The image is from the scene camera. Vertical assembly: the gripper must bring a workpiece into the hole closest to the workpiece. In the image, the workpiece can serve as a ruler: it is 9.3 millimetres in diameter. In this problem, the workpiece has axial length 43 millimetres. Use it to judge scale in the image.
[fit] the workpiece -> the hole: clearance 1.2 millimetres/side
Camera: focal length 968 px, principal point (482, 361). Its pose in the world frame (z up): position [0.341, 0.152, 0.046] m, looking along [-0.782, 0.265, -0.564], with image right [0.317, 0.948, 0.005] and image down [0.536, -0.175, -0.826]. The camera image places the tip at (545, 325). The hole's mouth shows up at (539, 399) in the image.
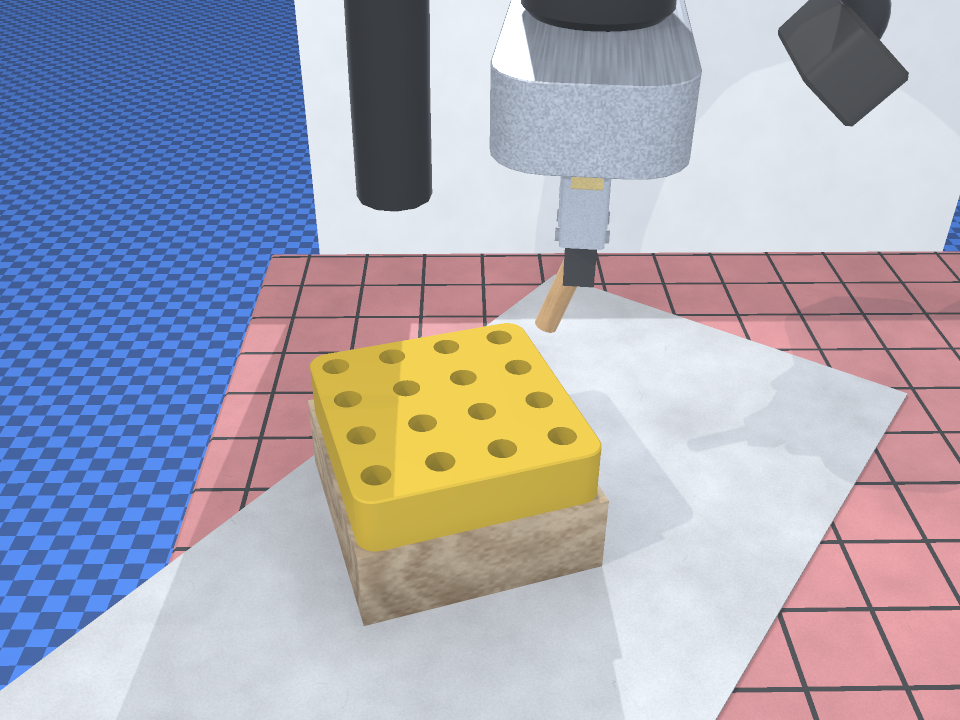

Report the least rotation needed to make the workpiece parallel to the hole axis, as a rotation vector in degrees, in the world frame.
[16, -10, 0]
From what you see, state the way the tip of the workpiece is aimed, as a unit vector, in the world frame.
[-0.17, -0.28, -0.95]
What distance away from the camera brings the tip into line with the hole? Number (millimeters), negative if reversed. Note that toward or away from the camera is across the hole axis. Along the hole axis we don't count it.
2
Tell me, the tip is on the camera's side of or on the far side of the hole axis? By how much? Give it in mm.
camera's side, 2 mm
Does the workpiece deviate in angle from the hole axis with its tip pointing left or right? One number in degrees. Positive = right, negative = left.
-18.8
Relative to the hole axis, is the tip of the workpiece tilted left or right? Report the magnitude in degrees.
left, 18.8°
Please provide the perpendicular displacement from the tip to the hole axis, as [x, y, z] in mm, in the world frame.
[-1.9, -0.5, 0.0]
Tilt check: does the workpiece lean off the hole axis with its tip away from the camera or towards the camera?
away
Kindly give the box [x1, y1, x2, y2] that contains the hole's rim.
[525, 391, 553, 408]
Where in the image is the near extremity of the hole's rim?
(538, 408)
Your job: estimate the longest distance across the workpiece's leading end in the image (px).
23 px
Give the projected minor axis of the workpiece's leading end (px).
13 px
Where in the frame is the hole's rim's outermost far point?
(539, 391)
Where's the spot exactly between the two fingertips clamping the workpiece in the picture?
(578, 273)
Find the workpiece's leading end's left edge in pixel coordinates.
(534, 321)
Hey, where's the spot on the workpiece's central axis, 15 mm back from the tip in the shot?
(559, 296)
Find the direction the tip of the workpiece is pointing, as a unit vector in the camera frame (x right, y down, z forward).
[-0.32, 0.74, 0.60]
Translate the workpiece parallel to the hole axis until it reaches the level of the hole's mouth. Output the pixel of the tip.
(541, 402)
